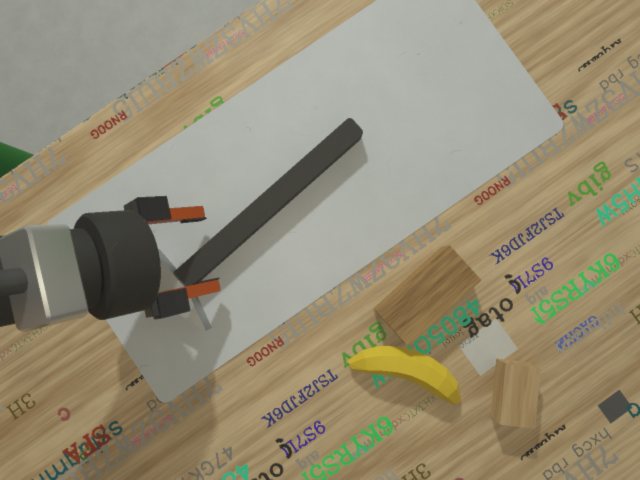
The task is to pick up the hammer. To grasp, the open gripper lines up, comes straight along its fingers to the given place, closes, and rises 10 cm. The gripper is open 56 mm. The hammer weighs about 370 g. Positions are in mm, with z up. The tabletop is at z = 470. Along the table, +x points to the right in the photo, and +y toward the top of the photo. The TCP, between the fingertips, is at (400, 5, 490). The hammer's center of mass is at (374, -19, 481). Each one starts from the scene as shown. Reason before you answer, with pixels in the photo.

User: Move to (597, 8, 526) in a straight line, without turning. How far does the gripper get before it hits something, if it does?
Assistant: Path of the gripper's tip: (210, 249) to (426, 244)
Height above the table: 20 mm to 56 mm
Nothing is in the way.
Answer: All the way

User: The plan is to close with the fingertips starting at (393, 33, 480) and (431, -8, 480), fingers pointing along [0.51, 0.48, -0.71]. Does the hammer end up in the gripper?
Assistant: Open fingertips: (206, 221) and (245, 263)
Their height above the table: 10 mm
Way in: clear.
The fingers overlap it by 16 mm from their tips.
Width at the pads: 21 mm
Once gripped, the pads press on it head-on.
Weight: about 370 g
Center of mass: (185, 274)
The pads can hold that.
Answer: Yes

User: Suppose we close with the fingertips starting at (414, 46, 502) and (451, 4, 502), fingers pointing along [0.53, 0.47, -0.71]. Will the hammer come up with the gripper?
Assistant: Open fingertips: (222, 204) and (262, 250)
Their height above the table: 32 mm
Way in: clear.
Between the pads: nothing. They close 14 mm short of it.
Answer: No

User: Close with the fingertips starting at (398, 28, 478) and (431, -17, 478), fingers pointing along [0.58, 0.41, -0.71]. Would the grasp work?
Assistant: Open fingertips: (212, 226) and (244, 273)
Their height above the table: 8 mm
Way in: clear.
The fingers overlap it by 20 mm from their tips.
Width at the pads: 21 mm
Once gripped, the pads press on it head-on.
Weight: about 370 g
Center of mass: (185, 274)
The pads can hold that.
Answer: Yes

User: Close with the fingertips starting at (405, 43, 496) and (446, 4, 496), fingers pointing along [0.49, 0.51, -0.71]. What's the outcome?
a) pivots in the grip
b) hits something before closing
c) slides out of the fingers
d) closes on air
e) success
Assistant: Open fingertips: (215, 209) and (257, 250)
Their height above the table: 26 mm
Way in: clear.
Between the pads: nothing. They close 6 mm short of it.
Answer: d

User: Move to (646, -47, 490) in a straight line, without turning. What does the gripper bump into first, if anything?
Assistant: Path of the gripper's tip: (210, 249) to (471, 304)
Height above the table: 20 mm to 20 mm
After 24 mm, a finger hits the hammer at (226, 225).
Answer: The hammer
